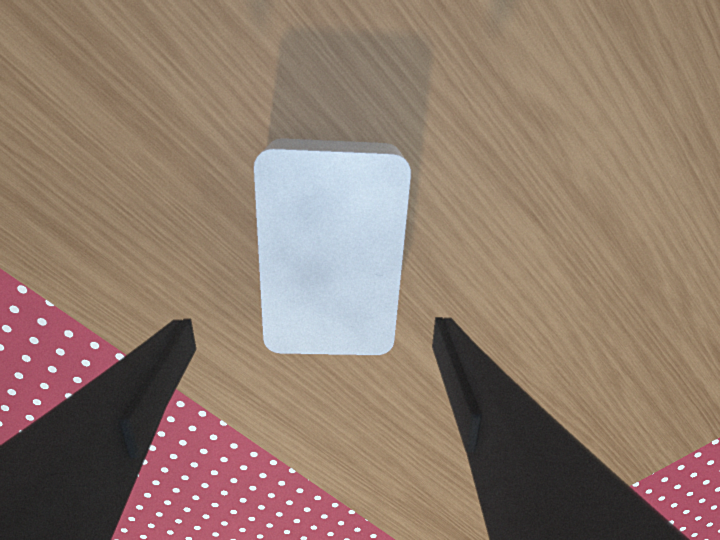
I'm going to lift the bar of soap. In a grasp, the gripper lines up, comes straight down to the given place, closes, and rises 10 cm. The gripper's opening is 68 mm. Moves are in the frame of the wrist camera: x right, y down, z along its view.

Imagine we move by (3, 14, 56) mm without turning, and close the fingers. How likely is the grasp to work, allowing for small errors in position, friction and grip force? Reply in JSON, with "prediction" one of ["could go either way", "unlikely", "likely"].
{"prediction": "unlikely"}

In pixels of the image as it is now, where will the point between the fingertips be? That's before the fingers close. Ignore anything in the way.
(337, 346)
